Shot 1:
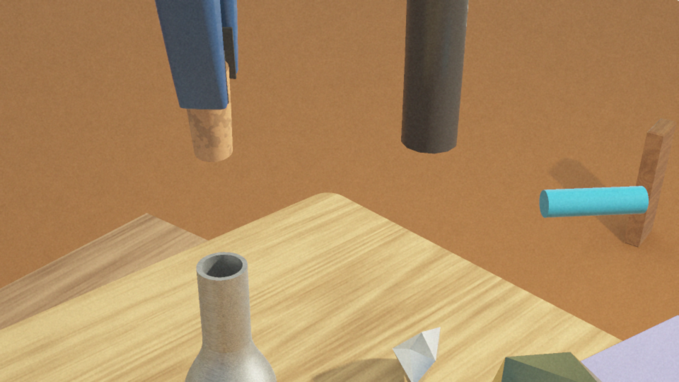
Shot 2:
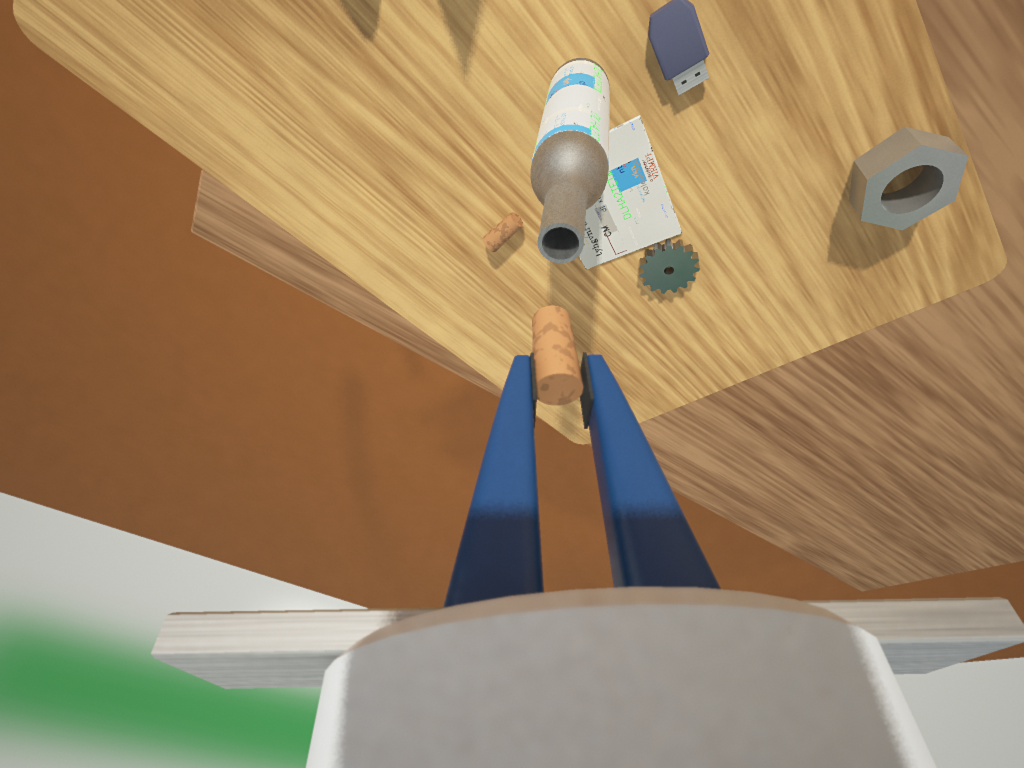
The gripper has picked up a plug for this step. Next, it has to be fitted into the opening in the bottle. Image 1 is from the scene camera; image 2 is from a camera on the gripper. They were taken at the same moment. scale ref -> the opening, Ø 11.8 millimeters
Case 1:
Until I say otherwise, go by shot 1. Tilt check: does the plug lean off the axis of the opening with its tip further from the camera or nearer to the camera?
further
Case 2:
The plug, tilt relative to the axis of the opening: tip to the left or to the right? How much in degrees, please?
right, 2°
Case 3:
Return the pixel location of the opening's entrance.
[222, 265]
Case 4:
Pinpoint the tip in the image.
[213, 151]
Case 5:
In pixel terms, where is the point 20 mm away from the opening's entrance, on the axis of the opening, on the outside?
[217, 204]
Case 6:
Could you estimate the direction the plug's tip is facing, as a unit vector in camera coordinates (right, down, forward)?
[0.00, 0.80, 0.61]
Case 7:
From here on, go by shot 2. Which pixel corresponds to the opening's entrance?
[560, 243]
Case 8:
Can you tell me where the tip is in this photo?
[550, 320]
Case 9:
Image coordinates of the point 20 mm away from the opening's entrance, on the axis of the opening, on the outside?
[555, 282]
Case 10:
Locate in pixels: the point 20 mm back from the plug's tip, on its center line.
[556, 375]
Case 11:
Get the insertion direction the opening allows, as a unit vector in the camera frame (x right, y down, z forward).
[0.13, -0.75, 0.65]
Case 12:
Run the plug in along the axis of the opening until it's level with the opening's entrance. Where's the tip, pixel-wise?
[560, 244]
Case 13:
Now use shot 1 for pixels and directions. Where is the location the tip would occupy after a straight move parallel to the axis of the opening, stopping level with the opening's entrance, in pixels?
[221, 265]
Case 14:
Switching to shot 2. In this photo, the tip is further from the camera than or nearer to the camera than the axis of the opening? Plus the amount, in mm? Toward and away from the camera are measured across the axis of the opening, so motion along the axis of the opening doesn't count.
further, 0.1 mm
